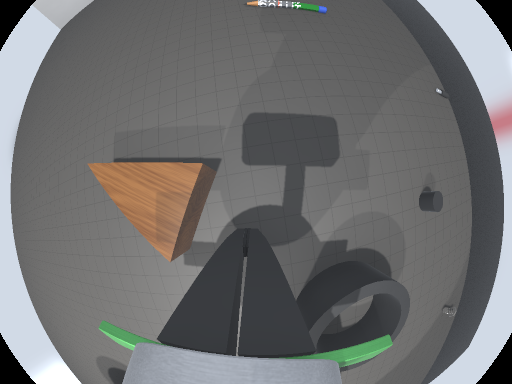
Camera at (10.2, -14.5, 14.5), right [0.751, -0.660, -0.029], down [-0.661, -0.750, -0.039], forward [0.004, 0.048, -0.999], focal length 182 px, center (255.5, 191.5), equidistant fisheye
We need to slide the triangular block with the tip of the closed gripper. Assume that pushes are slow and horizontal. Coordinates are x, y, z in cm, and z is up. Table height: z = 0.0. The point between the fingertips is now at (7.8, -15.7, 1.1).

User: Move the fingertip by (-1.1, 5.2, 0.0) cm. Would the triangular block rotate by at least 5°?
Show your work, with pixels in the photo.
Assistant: The push goes from (247, 233) to (194, 190).
In the photo, it goes mostly left.
The center of mass is at (153, 194). Projected to the push's height, it's at (158, 194).
The push's line passes above the center of mass.
Pushing left, above the center of mass, turns it counterclockwise.
Answer: Yes.
